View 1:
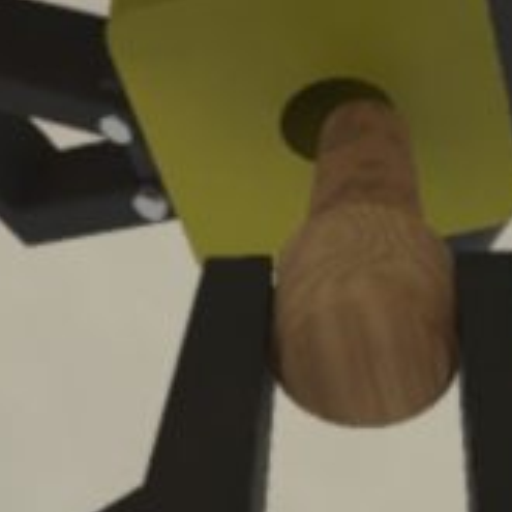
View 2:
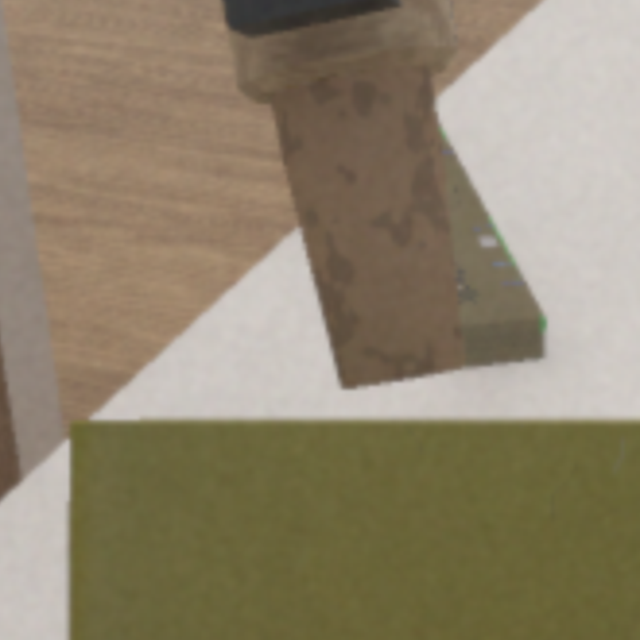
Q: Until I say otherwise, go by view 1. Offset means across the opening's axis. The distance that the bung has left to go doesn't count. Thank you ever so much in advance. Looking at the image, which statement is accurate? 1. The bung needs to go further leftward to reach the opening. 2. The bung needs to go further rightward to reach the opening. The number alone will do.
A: 1

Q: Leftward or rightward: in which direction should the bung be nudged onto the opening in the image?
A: Leftward

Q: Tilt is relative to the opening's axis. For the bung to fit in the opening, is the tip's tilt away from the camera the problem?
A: Yes

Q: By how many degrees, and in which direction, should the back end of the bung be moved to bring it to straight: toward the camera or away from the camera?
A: 10°, away from the camera

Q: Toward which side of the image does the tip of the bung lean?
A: Right

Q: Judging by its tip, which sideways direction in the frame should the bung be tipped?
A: Left

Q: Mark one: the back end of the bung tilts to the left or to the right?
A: left
